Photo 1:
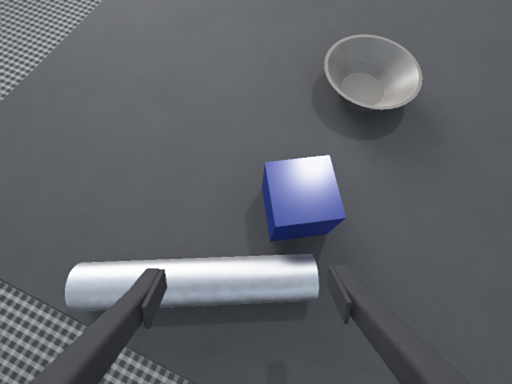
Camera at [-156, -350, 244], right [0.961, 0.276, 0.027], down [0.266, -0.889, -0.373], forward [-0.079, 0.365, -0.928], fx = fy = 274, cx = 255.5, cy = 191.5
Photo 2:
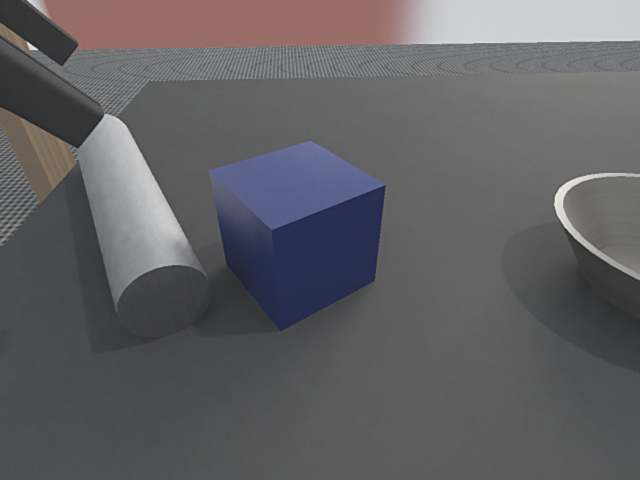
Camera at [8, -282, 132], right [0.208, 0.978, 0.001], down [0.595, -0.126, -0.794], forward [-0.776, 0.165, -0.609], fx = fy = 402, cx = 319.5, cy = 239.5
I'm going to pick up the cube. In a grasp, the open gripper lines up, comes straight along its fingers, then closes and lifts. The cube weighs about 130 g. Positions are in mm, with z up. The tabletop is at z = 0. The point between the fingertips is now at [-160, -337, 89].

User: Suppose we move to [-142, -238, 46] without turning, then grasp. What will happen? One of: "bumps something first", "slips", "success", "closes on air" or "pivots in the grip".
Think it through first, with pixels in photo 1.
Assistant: Open fingertips: [250, 164] and [357, 164]
Their height above the table: 46 mm
Way in: clear.
The fingers overlap it by 13 mm from their tips.
Width at the pads: 53 mm
Once gripped, the pads press on it head-on.
Weight: about 130 g
Center of mass: [298, 200]
The pads can hold that.
Answer: success

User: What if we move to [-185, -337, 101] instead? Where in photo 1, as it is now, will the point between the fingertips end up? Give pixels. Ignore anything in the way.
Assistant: [199, 259]

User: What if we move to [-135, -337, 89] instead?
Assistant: [292, 289]

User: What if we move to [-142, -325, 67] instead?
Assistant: [281, 267]

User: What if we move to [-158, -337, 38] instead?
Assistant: [249, 283]

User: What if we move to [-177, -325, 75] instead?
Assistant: [225, 249]

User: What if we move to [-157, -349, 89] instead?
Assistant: [246, 300]
